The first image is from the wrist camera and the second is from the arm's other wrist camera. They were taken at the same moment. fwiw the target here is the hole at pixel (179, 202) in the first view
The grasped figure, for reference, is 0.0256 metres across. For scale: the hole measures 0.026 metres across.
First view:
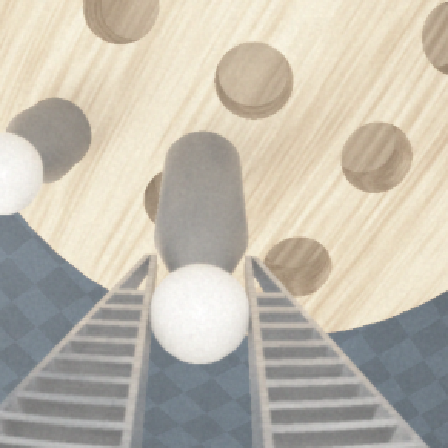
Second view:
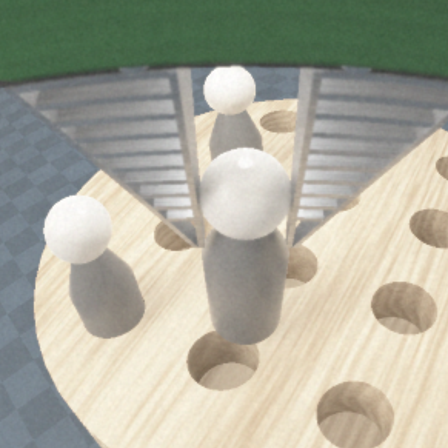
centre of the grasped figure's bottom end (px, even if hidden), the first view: (202, 164)
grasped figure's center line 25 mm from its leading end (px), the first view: (201, 207)
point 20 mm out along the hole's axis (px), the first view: (171, 225)
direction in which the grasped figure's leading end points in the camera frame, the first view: [0.02, -0.56, 0.83]
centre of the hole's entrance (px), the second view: (222, 358)
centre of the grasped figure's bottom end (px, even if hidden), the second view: (245, 312)
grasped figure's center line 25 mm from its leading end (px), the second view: (245, 278)
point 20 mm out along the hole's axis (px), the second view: (215, 324)
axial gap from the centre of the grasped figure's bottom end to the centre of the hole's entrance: 5.1 mm
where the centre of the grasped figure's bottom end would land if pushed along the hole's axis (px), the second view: (246, 321)
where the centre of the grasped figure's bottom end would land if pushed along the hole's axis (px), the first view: (203, 160)
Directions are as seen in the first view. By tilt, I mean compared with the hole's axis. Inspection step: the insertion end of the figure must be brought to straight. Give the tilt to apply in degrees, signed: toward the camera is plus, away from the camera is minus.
-11°
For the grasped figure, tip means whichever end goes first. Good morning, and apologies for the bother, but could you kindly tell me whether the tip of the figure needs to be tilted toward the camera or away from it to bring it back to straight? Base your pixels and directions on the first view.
Away
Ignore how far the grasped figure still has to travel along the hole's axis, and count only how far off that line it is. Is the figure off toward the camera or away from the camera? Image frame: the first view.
toward the camera
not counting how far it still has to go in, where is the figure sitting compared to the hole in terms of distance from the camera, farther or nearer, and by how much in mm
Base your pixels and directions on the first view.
nearer, 17.7 mm
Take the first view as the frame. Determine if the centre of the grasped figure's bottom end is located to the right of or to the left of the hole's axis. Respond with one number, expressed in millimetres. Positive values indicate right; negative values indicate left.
+3.8
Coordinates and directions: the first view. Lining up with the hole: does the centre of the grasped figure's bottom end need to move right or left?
left
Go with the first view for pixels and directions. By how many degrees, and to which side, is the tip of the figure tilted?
7° to the left
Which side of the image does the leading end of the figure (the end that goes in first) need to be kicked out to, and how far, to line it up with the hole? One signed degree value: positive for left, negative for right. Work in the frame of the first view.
-7°
